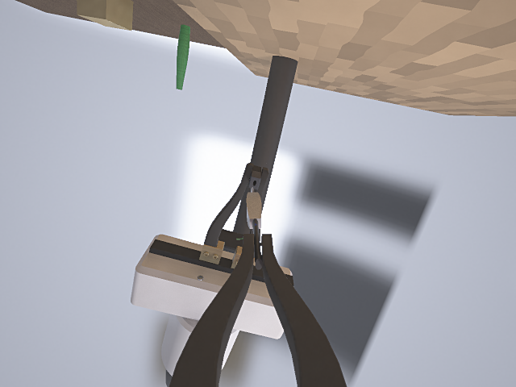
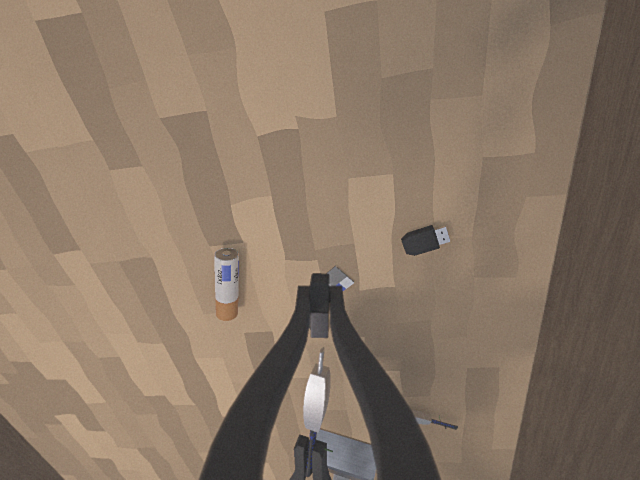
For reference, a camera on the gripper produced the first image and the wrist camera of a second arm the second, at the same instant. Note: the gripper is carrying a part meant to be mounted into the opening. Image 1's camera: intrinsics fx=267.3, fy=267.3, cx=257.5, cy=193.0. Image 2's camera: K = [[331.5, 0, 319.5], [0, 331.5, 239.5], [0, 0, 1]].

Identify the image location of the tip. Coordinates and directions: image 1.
(252, 189)
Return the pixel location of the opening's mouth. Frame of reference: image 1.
(254, 183)
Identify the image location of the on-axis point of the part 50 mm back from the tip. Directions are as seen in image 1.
(256, 233)
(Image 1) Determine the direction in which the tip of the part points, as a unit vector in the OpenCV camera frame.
[-0.06, -0.46, 0.89]
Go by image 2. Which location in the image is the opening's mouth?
(319, 331)
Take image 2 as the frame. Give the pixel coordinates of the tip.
(322, 350)
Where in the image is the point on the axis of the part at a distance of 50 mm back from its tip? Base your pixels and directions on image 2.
(312, 437)
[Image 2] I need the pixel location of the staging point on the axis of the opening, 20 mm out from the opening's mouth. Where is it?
(320, 370)
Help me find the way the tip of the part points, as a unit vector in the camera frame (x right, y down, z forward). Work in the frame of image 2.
[0.08, -0.93, -0.37]
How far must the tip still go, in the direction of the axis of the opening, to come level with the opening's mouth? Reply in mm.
8.0 mm
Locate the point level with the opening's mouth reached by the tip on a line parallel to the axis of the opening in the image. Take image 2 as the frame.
(322, 333)
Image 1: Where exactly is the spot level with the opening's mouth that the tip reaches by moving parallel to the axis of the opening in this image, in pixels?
(252, 184)
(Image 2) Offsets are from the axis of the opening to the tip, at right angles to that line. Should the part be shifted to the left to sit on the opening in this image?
Yes
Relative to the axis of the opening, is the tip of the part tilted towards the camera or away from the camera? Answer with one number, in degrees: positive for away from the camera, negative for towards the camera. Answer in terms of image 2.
0
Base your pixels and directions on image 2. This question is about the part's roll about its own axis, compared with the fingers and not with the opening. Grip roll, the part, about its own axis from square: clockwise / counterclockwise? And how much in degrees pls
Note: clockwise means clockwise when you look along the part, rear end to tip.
Hard to tell from this view: somewhere between 8° clockwise and 31° counterclockwise. A closer look or another angle would help.
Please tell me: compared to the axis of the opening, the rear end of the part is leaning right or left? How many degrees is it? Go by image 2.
Left, 5°
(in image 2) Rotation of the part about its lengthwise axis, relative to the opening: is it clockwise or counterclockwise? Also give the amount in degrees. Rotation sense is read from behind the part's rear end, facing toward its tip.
Can't tell exactly from this view: probably between 9° clockwise and 30° counterclockwise. I'd look again from closer, or from another side.
